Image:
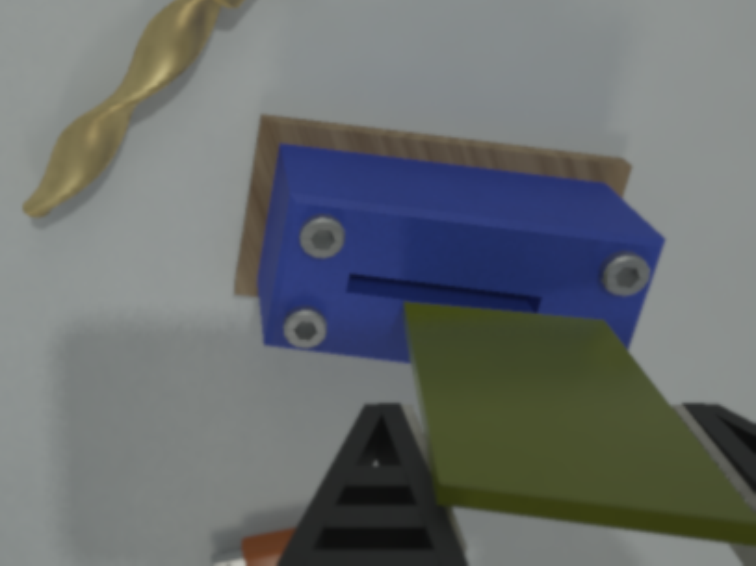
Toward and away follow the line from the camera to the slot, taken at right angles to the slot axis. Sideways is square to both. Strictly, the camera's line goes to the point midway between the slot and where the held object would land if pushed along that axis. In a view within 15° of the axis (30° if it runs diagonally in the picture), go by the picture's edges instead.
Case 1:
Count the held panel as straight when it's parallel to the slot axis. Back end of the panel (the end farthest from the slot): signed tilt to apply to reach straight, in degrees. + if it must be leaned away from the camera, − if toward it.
13°
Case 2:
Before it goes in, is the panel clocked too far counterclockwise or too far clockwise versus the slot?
counterclockwise
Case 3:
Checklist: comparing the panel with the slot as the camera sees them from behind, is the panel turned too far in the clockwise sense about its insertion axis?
No
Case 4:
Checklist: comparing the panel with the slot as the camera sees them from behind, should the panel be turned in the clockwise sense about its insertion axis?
Yes
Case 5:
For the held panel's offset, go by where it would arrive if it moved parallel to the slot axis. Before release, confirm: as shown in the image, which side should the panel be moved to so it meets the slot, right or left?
Left
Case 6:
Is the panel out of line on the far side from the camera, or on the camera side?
On the far side from the camera, 6 mm.
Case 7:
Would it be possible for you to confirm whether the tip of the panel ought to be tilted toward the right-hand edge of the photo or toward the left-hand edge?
It ought to be tilted toward the left-hand edge.
